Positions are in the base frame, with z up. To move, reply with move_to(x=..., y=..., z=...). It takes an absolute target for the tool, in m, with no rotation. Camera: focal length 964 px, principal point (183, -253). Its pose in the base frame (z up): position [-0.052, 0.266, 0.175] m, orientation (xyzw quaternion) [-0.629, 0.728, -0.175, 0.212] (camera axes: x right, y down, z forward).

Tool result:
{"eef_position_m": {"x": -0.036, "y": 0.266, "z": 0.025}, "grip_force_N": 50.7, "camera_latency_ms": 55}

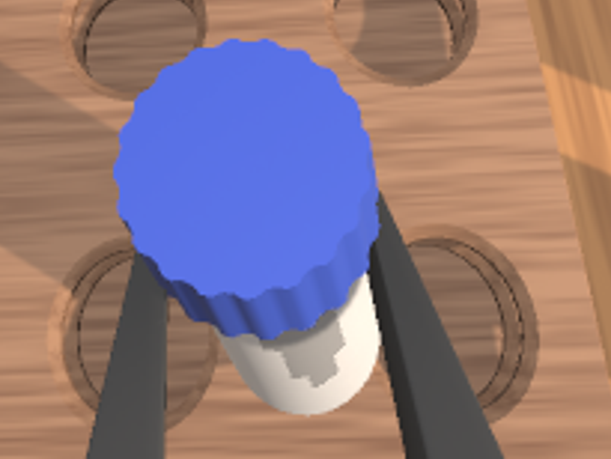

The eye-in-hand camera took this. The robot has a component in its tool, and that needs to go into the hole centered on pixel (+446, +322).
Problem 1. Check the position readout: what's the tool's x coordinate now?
-0.036
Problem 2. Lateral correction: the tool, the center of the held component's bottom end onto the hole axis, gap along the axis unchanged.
move_to(x=-0.038, y=0.242, z=0.025)
